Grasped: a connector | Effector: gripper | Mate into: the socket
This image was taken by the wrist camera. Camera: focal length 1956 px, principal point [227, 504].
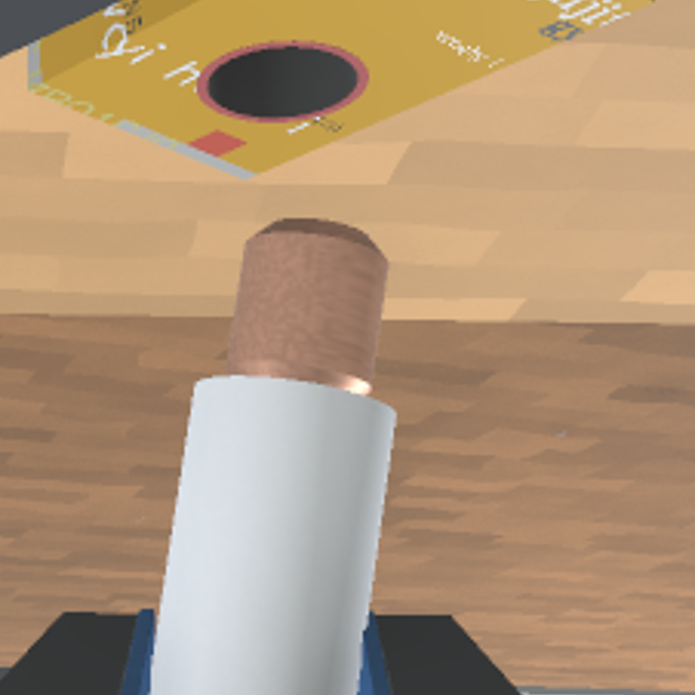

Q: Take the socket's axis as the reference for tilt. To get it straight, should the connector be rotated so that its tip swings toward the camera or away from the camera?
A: Away from the camera

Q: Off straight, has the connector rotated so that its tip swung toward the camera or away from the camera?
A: Toward the camera

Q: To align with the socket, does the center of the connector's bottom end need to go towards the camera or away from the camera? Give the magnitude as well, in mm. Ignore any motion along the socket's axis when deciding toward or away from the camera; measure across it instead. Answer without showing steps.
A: Towards, 3.9 mm

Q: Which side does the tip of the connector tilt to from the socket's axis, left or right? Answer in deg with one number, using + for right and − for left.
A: 11.5

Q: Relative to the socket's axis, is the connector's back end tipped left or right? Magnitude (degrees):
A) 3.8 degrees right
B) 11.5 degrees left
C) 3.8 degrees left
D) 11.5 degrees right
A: B
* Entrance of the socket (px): [282, 83]
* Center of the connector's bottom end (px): [319, 234]
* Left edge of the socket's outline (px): [206, 88]
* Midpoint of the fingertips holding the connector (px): [256, 678]
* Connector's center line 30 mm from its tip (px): [266, 597]
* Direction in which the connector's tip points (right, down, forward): [0.15, -0.98, 0.14]
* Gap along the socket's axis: 11.6 mm
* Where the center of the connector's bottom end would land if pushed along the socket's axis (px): [311, 103]
